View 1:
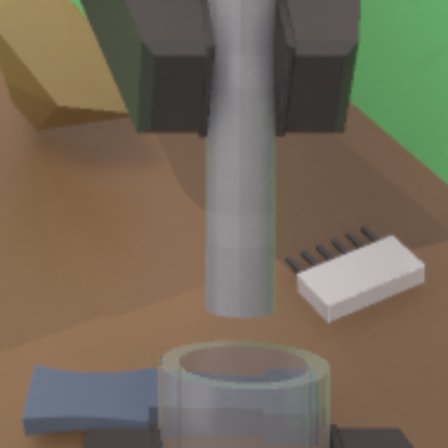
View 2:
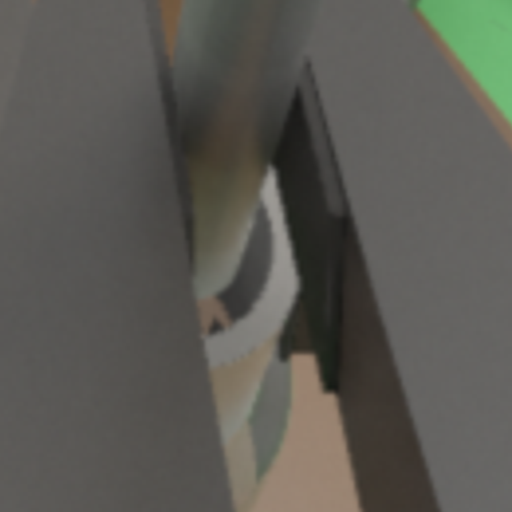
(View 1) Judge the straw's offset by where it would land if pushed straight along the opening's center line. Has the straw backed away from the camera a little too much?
Yes

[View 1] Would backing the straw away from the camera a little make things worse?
Yes

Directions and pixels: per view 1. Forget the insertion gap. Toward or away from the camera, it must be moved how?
Toward the camera
